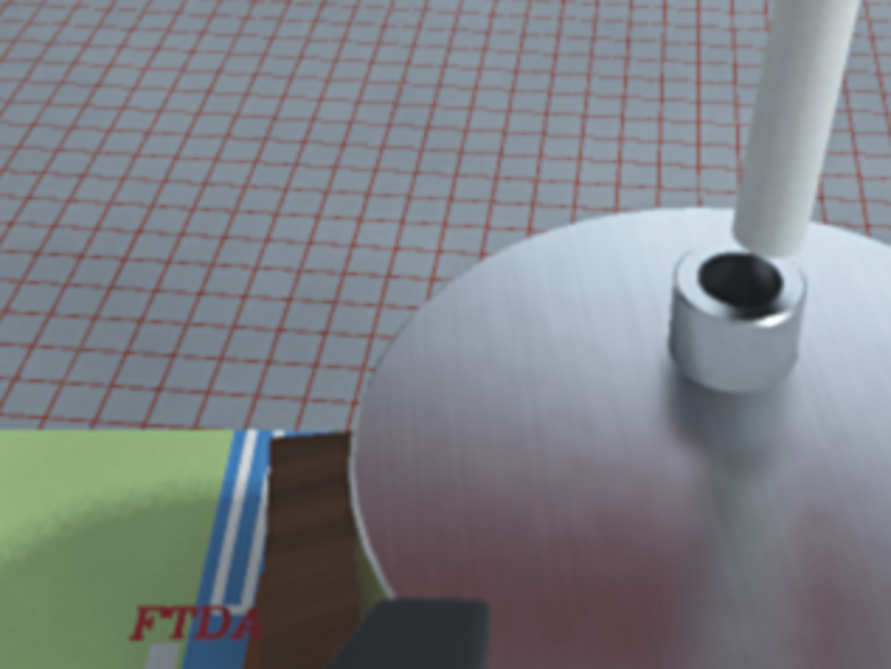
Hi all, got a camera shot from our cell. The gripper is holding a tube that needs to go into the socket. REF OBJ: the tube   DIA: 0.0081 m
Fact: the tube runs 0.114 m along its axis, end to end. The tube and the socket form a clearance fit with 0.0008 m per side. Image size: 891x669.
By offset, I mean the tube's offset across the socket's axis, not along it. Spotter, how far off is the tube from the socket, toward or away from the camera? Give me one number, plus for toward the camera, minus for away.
-1 mm

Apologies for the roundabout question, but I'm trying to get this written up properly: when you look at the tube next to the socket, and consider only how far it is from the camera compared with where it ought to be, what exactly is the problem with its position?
It's too far from the camera

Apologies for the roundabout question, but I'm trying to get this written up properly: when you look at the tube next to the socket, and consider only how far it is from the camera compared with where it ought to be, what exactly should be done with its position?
Move it closer to the camera

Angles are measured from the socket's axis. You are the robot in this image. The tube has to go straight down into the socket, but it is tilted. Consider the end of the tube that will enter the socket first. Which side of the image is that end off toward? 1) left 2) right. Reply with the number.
1

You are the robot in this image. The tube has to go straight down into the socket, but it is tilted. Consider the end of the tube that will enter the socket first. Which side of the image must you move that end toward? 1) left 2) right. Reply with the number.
2

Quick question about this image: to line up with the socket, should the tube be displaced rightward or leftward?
It should be displaced leftward.
